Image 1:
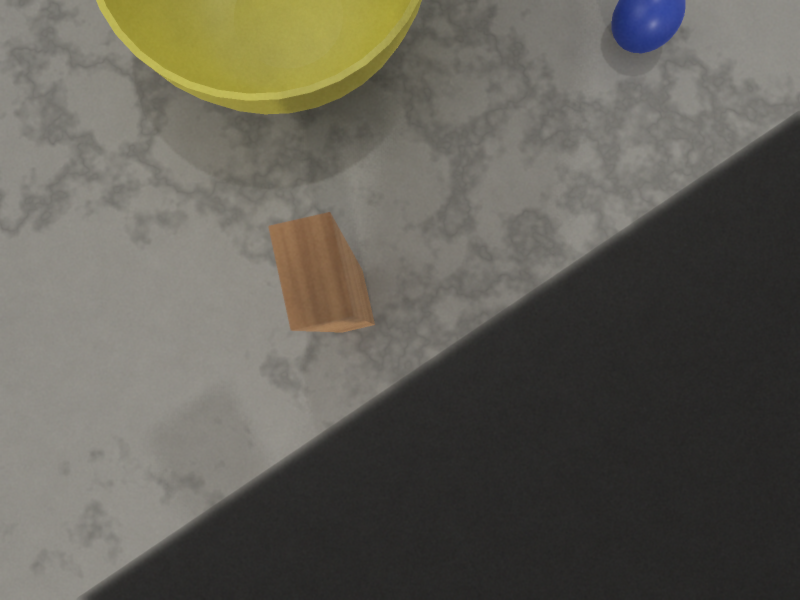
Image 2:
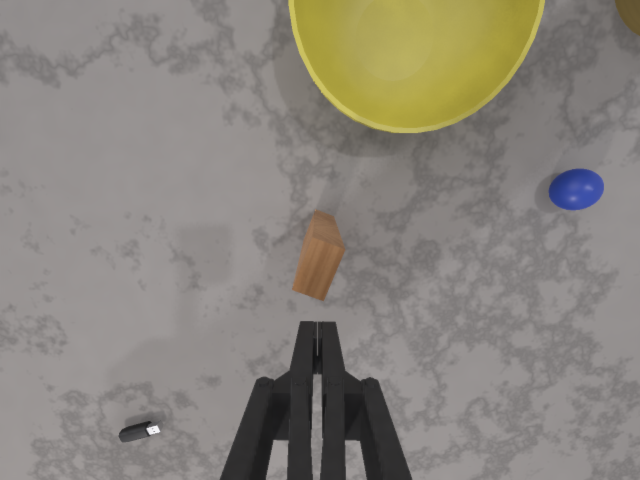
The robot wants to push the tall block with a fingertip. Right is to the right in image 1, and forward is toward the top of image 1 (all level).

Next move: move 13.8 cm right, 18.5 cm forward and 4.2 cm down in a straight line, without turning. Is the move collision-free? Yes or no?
Yes
